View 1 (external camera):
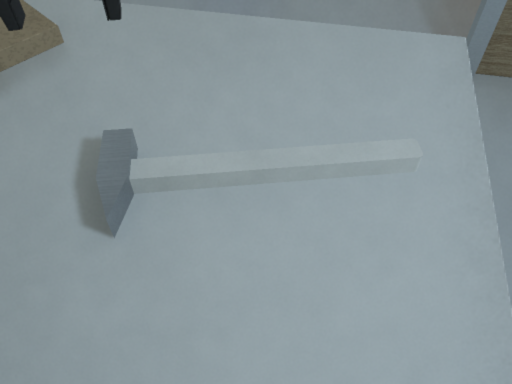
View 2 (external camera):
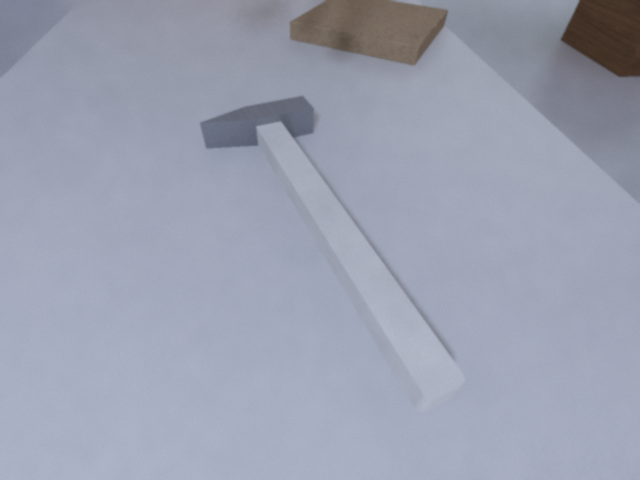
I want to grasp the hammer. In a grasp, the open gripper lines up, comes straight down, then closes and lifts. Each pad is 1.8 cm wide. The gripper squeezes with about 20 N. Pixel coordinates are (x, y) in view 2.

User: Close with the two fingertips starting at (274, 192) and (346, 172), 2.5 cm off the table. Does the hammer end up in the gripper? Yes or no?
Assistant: No
